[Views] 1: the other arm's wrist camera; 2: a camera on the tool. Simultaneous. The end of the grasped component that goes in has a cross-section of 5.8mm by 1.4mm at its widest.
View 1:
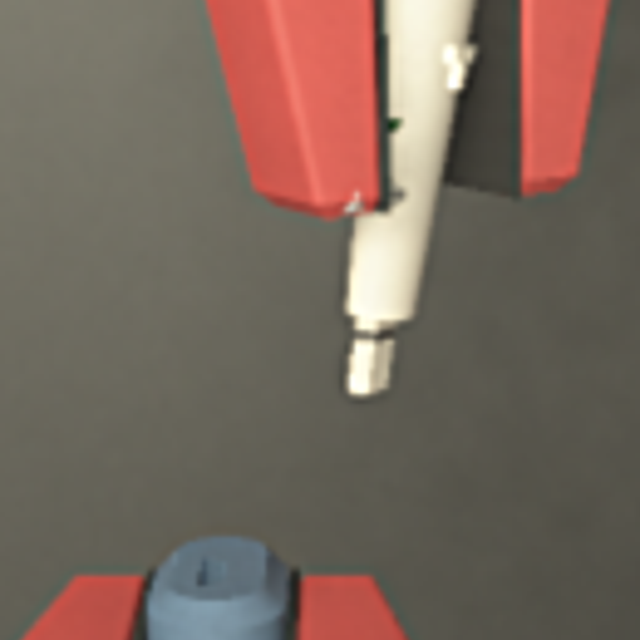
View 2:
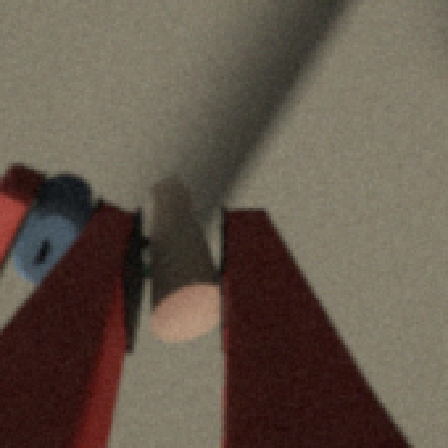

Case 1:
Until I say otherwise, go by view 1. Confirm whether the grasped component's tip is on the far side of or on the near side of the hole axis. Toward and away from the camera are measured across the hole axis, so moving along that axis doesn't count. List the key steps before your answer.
View 1: tip at x=370, y=389, hole at x=212, y=572
View 2: tip at x=166, y=181, hole at x=43, y=253
Let g be the gap along the axis, d the offset away from view 1's camera, and s the offset to the right in view 1
s ≈ 13.7 mm
In view 1 it looks 16.6 mm out along the axis: 0.94 g + 0.35 d - 0.02 s = 16.6
In view 2 it looks -18.0 mm out along the axis: 0.5 g - 0.86 d + 0.09 s = -18.0
Solving: g = 7.9 mm, d = 27.0 mm
So: far side

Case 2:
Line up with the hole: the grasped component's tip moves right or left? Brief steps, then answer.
Tip at x=370, y=389, hole at x=212, y=572
Gap along the axis ≈ 8.0 mm
Pushed straight in, it lands at x=370, y=471
Its miss has a component of 156.9 px right
Scale that way ≈ 11.47 px/mm
Offset = 156.9 / 11.47 = 13.7 mm
So: left

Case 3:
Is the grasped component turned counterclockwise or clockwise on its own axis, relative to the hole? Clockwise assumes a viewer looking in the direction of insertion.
clockwise

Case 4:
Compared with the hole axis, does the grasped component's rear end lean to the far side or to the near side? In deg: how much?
0 degrees

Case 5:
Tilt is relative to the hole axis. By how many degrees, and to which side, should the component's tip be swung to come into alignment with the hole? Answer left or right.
7 degrees, right

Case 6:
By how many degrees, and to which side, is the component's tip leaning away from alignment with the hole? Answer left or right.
7 degrees, left

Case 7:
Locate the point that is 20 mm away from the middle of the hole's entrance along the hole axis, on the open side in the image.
x=207, y=327

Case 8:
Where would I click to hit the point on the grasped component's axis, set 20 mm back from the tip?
x=400, y=174

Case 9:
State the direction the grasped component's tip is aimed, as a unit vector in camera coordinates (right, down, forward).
[-0.13, 0.94, 0.31]

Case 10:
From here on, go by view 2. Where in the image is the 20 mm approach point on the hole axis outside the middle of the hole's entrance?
x=25, y=308

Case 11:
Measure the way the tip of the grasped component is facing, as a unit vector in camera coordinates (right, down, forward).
[-0.17, -0.47, 0.87]

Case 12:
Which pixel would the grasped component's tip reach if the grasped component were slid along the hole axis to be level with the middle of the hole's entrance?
x=168, y=163
